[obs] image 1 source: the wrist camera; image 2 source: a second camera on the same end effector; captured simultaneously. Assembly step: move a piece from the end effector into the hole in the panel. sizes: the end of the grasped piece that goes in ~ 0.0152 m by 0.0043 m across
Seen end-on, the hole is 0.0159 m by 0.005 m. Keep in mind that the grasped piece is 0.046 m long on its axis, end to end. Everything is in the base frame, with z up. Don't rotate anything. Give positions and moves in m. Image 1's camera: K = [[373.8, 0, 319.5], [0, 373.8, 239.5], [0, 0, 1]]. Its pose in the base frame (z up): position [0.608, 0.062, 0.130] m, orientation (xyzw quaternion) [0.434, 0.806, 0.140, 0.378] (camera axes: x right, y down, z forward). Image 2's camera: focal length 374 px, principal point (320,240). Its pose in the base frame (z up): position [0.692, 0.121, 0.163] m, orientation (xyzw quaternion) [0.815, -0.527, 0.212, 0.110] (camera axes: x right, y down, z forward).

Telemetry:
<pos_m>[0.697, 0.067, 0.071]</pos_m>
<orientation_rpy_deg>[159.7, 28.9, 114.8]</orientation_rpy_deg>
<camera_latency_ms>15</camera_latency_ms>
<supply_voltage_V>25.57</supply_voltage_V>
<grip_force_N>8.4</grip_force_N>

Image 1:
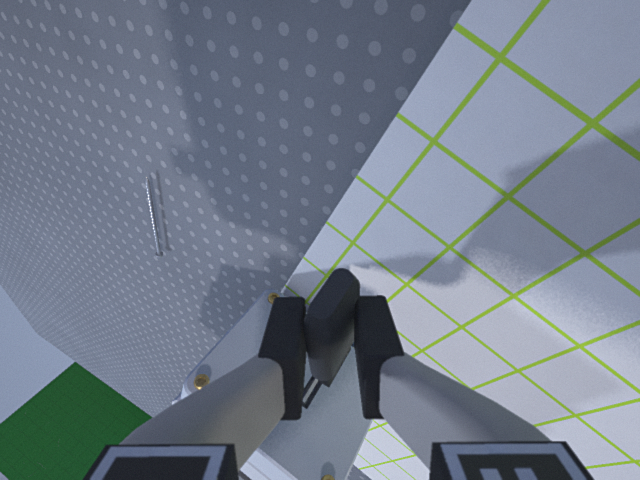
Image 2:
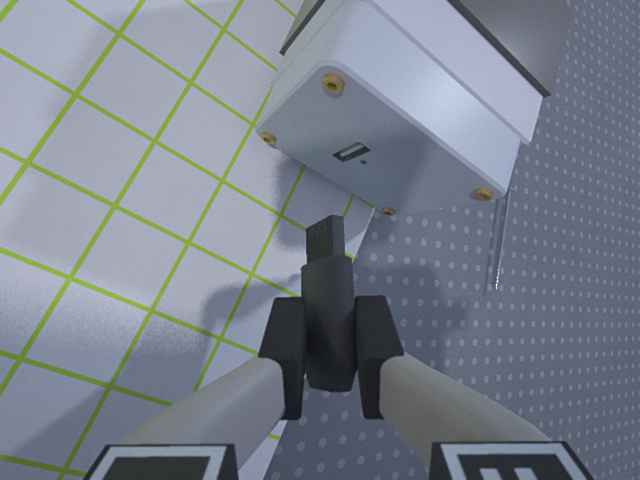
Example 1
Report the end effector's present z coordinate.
0.071
